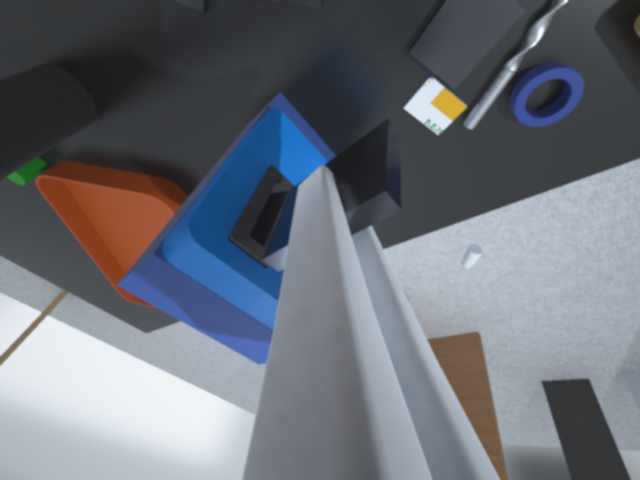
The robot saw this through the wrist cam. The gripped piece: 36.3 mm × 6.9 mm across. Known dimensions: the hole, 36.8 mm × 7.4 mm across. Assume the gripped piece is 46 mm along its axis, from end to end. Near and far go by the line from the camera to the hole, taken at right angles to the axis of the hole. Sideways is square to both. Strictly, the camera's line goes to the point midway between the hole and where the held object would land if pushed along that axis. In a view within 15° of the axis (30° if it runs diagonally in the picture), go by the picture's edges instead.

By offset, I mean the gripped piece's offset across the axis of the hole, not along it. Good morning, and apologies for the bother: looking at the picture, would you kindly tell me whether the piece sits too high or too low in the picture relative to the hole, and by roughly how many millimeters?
Too low, by 7.9 mm

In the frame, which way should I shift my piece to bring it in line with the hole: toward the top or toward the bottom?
top

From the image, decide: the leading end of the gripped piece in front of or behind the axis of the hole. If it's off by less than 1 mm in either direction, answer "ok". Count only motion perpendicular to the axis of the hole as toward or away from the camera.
in front

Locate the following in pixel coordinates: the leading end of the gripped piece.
x=284, y=226

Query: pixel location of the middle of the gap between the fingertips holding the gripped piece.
x=329, y=193

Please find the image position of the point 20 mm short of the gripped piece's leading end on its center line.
x=324, y=201

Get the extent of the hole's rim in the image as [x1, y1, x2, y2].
[248, 179, 289, 247]

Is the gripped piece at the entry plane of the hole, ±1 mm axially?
no

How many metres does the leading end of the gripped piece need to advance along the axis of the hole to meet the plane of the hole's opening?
0.0128 m

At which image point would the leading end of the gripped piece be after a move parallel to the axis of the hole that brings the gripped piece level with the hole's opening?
x=262, y=239

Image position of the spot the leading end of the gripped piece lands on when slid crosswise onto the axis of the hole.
x=291, y=196
